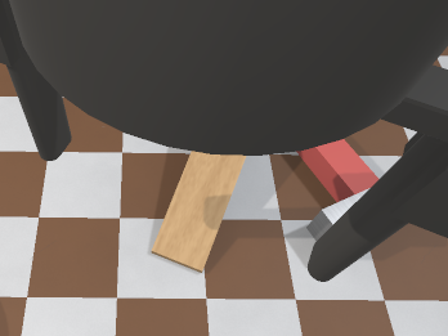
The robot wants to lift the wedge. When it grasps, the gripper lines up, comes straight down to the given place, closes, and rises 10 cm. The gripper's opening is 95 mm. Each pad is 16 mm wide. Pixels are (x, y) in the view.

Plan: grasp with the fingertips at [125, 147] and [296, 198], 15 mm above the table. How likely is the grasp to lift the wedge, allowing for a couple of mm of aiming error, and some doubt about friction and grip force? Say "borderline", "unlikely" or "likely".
likely
